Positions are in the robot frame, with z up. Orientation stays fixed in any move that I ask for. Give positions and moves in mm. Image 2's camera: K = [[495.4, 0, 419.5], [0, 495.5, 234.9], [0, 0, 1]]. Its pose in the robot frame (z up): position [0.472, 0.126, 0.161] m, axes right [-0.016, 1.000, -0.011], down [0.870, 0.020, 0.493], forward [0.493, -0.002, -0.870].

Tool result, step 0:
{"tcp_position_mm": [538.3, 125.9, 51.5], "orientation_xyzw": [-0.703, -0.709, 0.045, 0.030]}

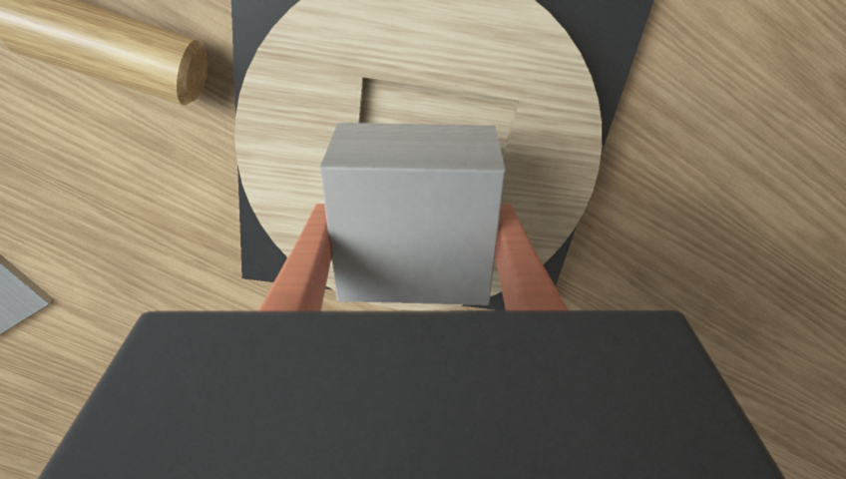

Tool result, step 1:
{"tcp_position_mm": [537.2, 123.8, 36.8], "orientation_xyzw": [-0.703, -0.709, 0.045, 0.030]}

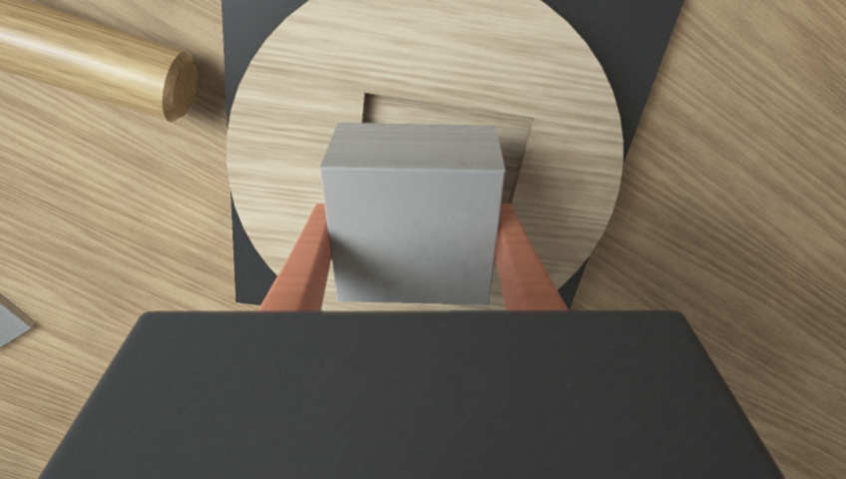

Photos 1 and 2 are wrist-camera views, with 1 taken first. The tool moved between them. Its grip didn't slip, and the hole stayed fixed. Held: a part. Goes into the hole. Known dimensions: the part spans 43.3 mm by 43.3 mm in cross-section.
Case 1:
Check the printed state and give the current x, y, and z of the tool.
[537.2, 123.8, 36.8]
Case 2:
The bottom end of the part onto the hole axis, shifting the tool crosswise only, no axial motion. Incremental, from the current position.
[0.5, 6.2, 0.0]
